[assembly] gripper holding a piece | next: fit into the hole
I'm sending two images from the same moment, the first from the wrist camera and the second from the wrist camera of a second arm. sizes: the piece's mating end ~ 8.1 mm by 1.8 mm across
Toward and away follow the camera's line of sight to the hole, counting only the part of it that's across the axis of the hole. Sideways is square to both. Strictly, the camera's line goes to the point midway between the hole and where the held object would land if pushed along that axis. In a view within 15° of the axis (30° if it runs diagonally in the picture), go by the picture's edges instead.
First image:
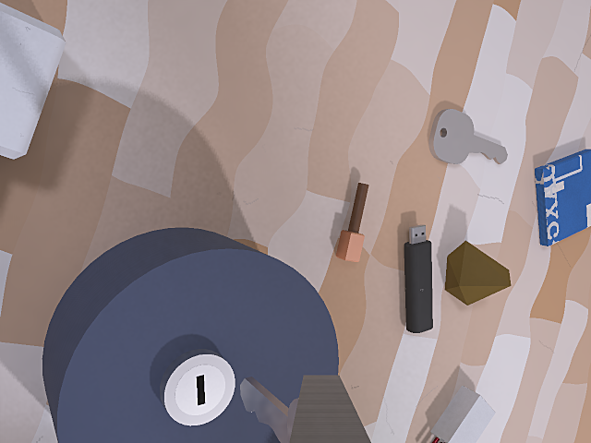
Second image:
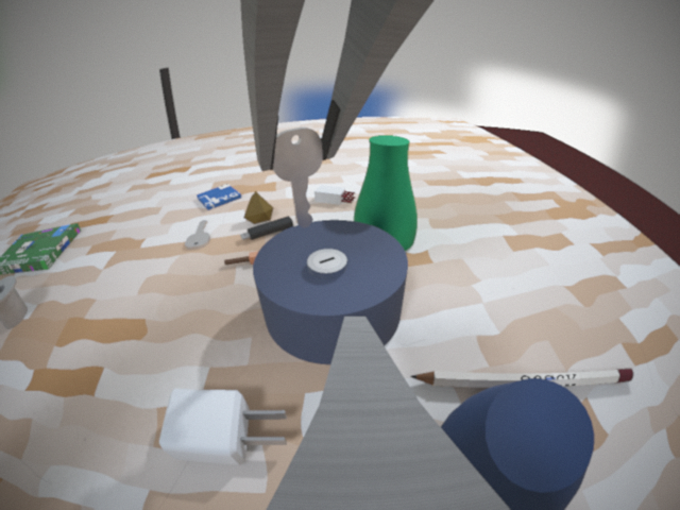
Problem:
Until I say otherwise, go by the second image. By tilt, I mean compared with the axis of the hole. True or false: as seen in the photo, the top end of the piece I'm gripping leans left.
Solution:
True
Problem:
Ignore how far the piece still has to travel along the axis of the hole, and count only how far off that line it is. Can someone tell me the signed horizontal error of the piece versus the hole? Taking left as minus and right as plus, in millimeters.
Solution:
-9.1 mm
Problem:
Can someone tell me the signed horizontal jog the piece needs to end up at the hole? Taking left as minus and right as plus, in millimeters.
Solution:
+9.1 mm
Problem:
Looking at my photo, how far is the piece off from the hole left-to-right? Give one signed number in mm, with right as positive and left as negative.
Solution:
-9.1 mm
